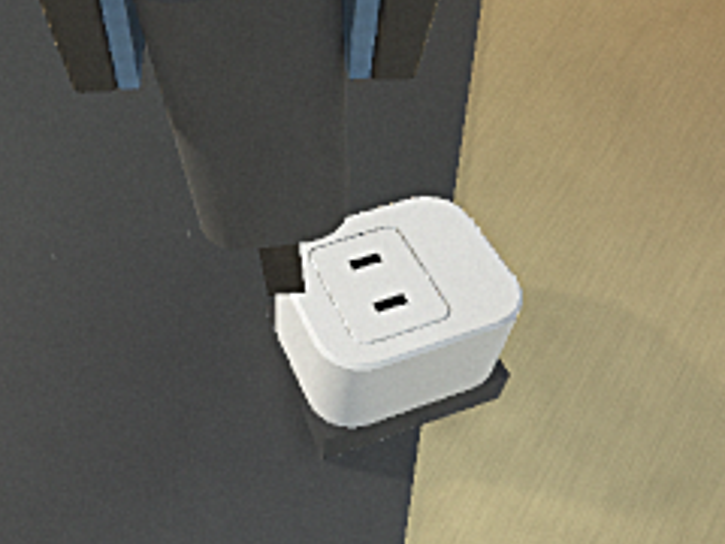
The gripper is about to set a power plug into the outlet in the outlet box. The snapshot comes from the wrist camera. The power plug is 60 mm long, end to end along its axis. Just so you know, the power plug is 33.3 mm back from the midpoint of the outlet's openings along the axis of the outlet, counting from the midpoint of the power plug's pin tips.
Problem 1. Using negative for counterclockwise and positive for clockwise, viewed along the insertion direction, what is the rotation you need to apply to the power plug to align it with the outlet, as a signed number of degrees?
-18.6°

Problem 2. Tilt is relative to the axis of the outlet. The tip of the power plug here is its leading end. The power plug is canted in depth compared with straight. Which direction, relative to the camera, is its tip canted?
Away from the camera

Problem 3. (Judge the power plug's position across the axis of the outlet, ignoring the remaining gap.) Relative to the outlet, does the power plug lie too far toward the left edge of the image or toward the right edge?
It lies too far toward the left edge.

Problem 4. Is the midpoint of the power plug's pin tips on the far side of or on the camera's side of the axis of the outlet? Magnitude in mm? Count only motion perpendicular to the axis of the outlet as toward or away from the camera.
24.2 mm to the camera's side

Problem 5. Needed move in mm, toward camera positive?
-24.2 mm

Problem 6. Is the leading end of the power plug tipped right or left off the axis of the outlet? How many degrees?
5.9° right
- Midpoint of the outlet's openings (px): (377, 281)
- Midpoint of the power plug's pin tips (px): (284, 261)
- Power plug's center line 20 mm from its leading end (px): (271, 181)
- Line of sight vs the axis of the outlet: 38.5°
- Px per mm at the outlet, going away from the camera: 3.5
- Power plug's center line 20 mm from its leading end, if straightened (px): (286, 176)
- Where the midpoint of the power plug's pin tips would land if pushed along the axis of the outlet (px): (282, 362)
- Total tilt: 6.7°
